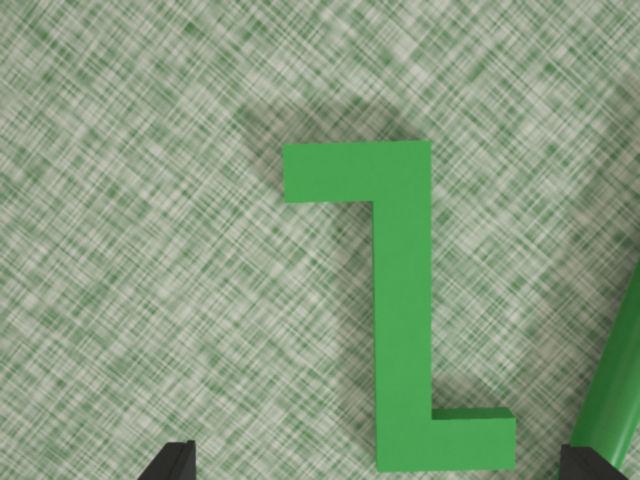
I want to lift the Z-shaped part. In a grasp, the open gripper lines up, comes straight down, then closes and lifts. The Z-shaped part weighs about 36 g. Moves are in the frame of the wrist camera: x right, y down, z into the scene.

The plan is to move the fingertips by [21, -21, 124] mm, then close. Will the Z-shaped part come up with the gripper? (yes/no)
yes
